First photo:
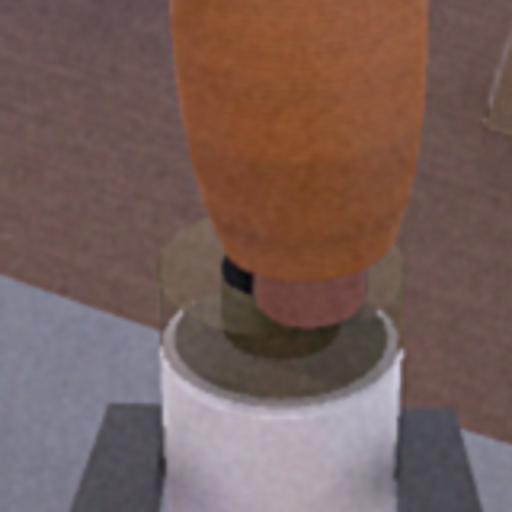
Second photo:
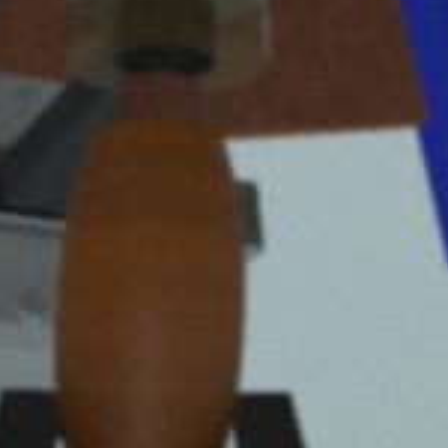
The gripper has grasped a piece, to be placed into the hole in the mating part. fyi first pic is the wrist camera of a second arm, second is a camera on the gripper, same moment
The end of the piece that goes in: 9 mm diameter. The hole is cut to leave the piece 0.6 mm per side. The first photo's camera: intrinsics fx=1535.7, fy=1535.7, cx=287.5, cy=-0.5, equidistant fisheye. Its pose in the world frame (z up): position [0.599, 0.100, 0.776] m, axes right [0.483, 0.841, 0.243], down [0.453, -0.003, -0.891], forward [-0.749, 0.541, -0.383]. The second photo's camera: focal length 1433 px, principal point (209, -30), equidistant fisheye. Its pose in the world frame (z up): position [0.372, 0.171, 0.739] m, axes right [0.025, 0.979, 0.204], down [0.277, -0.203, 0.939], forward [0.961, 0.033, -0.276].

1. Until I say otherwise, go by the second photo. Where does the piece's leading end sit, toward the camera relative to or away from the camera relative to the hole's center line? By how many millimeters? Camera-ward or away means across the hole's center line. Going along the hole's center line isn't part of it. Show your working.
The second photo: tip at (162, 86), hole at (164, 63)
The first photo: tip at (310, 297), hole at (281, 266)
Let g be the gap along the axis, d the offset away from the second photo's camera, and s the offset to the right in the second photo
s ≈ -0.2 mm
In the second photo it looks 2.5 mm out along the axis: 0.94 g + 0.34 d = 2.5
In the first photo it looks -2.5 mm out along the axis: 0.84 g - 0.48 d + 0.23 s = -2.5
Solving: g = 0.5 mm, d = 6.0 mm
Final answer: 6.0 mm away

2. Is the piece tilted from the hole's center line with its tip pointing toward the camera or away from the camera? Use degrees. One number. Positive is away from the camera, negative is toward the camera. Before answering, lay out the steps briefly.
If it were straight, the piece would be seen about 71° from end-on
It's seen about 70° from end-on
Its rear end leans 71 - 70 = 1° toward the camera, so its tip points away from the camera
Final answer: 1

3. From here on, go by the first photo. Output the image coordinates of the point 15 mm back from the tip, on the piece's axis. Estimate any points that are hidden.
(303, 133)

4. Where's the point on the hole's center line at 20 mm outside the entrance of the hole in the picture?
(282, 50)

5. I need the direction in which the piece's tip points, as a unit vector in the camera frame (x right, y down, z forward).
[0.04, 0.93, 0.38]

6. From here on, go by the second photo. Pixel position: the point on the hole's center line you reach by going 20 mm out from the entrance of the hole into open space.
(163, 257)

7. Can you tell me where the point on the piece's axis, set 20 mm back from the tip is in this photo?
(152, 273)

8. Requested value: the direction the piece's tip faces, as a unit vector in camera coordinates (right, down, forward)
[0.04, -0.90, 0.42]

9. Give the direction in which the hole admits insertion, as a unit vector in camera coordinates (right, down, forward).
[0.00, -0.92, 0.40]

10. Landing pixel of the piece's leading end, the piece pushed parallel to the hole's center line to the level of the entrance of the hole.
(162, 82)

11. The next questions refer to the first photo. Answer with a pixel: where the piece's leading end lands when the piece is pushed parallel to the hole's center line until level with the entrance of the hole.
(310, 303)
